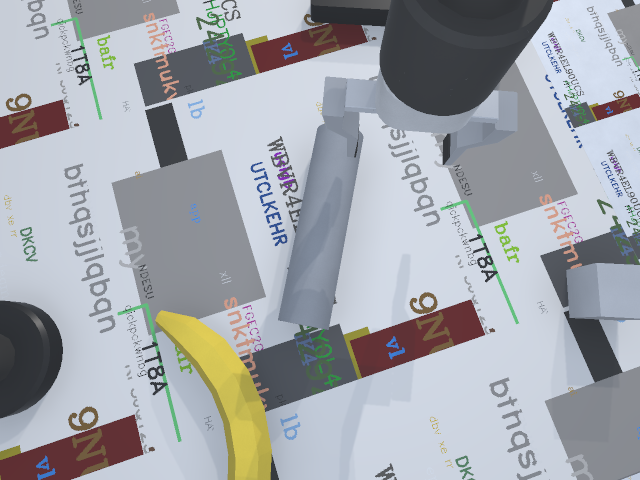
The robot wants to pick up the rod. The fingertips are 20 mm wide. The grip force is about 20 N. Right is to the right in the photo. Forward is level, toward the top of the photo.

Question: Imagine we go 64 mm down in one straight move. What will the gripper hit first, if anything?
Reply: The rod
